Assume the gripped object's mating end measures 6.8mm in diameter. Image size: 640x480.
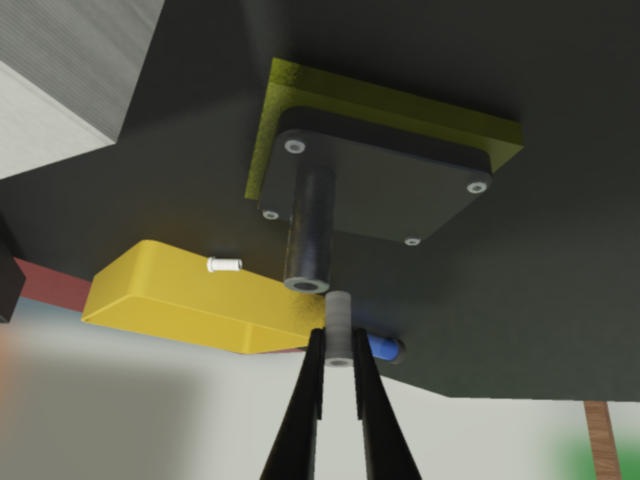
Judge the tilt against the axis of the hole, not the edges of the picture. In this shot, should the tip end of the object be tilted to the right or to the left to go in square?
It should be tilted to the right.
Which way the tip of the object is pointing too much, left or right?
It points too much to the left.
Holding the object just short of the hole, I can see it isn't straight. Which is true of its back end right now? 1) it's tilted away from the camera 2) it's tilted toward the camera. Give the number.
2
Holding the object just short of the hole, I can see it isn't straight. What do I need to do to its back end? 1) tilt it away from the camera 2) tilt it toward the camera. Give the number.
1
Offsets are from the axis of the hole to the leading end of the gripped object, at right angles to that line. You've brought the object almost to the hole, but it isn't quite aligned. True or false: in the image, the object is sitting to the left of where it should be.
False
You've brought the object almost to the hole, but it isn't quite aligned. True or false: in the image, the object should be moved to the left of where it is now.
True
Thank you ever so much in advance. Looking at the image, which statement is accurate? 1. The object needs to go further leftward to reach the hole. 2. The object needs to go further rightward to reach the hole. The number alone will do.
1
